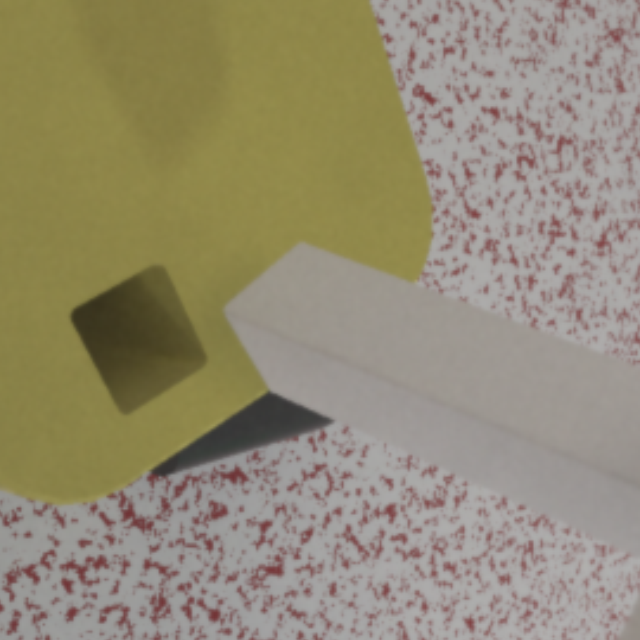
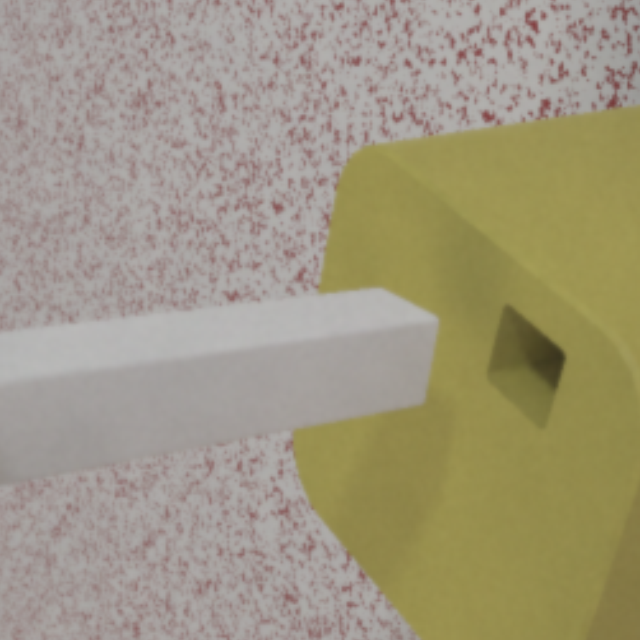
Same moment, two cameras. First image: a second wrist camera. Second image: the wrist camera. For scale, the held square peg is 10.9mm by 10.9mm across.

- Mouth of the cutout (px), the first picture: x=142, y=339
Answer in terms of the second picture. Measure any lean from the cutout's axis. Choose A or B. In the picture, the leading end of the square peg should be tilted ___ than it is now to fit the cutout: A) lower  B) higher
B
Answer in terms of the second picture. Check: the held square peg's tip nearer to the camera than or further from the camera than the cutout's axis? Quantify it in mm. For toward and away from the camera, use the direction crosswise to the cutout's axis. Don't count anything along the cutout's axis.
5.8 mm further
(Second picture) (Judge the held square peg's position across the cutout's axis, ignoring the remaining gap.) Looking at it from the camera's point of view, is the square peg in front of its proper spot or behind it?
behind
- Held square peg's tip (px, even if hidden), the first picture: x=283, y=316
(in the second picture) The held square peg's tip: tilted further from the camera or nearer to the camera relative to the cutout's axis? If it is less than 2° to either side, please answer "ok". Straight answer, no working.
Further
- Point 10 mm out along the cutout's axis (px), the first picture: x=206, y=351
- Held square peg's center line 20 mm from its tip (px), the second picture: x=268, y=365
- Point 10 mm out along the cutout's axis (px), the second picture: x=456, y=384
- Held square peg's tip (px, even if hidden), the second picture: x=404, y=344
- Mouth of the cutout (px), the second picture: x=524, y=366
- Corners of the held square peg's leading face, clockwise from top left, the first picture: x=226, y=308, x=296, y=248, x=335, y=324, x=270, y=382
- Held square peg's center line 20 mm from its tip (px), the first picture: x=427, y=376
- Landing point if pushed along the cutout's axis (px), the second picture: x=482, y=325
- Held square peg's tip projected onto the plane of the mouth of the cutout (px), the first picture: x=208, y=304
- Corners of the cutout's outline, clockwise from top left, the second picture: x=504, y=300, x=567, y=353, x=544, y=433, x=484, y=378
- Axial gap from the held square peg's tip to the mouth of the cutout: 11.6 mm
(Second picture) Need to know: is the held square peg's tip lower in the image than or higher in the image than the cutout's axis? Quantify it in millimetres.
5.9 mm higher
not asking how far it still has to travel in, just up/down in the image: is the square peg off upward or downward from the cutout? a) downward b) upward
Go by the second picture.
b
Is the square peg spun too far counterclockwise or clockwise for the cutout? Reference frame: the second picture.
Counterclockwise
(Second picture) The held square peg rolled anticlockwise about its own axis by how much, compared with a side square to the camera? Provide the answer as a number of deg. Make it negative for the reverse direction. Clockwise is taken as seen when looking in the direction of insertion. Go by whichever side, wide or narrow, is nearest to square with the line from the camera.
-27.0
